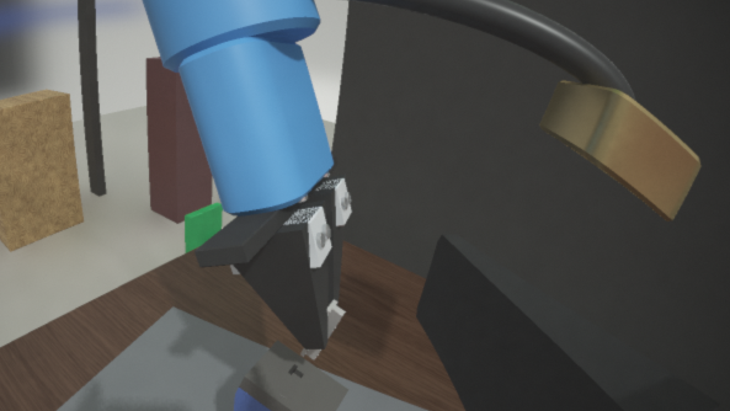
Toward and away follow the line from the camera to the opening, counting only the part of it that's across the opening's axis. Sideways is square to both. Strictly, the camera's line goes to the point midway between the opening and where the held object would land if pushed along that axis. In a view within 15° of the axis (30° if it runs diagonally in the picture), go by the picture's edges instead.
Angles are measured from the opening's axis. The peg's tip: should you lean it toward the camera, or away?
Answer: toward
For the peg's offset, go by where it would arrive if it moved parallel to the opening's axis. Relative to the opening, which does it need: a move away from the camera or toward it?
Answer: away
